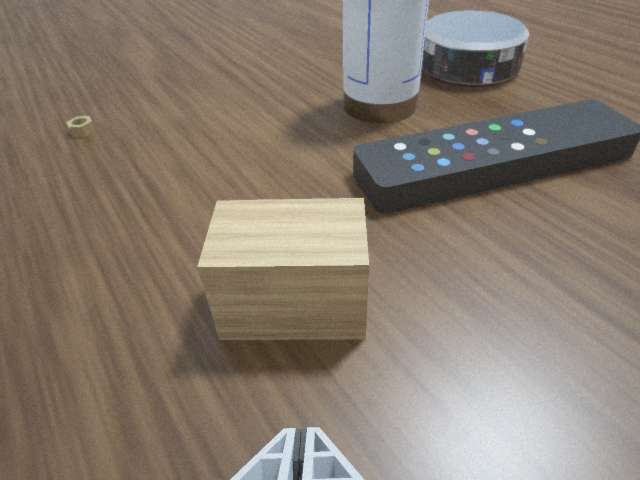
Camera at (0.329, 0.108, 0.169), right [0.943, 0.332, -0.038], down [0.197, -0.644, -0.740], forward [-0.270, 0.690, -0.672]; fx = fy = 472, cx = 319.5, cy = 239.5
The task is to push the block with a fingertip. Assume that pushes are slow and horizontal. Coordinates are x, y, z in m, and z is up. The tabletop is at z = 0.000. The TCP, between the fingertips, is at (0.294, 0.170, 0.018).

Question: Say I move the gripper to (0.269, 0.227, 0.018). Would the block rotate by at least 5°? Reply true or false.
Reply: false

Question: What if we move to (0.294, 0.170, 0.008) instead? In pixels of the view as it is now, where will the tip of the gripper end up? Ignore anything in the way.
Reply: (303, 451)

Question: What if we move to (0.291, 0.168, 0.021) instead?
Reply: (289, 438)

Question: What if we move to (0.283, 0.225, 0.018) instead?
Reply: (324, 305)

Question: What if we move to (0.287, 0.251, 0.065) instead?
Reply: (351, 179)

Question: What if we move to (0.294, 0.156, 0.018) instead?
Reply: (285, 479)

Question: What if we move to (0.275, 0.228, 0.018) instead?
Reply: (308, 295)
